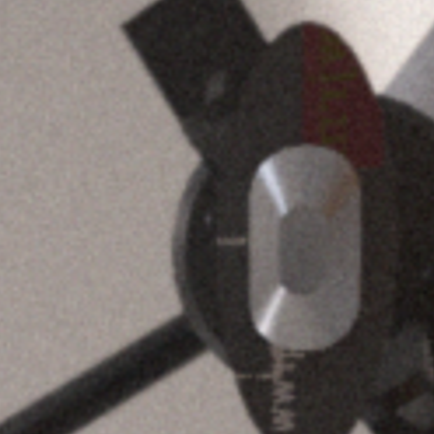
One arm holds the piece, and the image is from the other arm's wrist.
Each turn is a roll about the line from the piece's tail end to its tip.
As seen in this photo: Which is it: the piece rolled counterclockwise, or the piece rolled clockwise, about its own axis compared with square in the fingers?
clockwise
